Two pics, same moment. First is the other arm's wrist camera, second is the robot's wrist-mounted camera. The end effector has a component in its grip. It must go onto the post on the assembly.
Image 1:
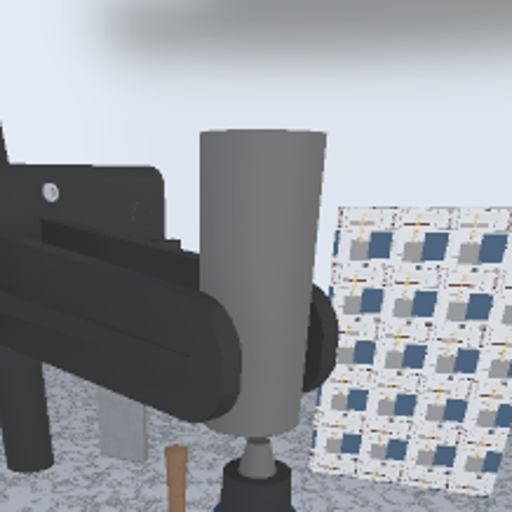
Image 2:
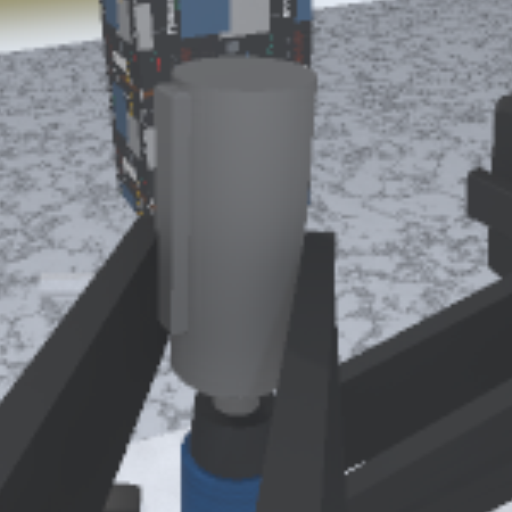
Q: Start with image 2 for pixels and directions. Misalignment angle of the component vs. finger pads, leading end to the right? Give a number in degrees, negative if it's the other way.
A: 0.0
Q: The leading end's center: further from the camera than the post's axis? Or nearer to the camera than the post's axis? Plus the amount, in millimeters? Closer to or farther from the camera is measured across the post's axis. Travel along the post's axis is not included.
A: Nearer, 3 mm
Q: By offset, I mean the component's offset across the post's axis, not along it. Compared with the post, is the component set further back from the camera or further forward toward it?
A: Further forward
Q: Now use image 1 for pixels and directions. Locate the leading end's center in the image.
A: (249, 418)
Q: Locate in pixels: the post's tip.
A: (258, 440)
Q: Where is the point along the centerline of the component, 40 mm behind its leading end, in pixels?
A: (261, 178)
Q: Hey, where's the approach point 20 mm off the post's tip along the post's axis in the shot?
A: (264, 334)
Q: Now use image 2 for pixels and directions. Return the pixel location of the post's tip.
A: (237, 368)
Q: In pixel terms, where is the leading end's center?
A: (232, 362)
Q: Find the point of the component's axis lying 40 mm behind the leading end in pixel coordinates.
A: (243, 114)
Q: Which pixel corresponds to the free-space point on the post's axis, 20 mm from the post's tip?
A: (240, 257)
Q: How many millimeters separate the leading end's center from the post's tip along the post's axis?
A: 3 mm
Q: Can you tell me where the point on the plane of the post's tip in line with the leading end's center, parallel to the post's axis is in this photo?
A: (231, 380)
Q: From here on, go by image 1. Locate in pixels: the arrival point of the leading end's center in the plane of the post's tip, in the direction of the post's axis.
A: (248, 434)
